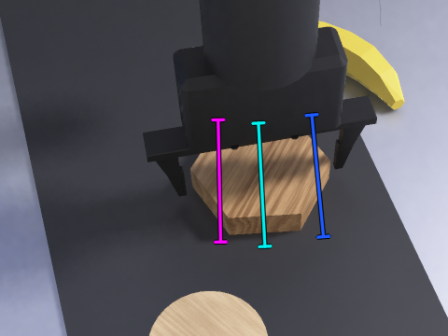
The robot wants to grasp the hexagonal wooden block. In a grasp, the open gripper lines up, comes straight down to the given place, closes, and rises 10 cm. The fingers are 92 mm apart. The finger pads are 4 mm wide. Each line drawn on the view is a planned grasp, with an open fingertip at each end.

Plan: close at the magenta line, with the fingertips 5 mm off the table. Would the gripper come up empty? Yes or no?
Yes
